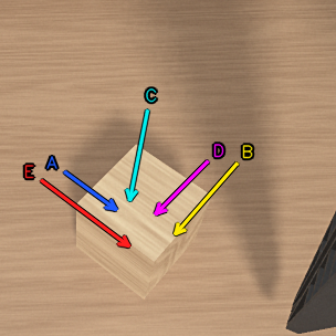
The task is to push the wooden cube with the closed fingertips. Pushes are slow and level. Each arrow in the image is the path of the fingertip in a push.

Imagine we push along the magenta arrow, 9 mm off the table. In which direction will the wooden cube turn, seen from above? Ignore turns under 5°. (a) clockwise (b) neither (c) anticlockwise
b
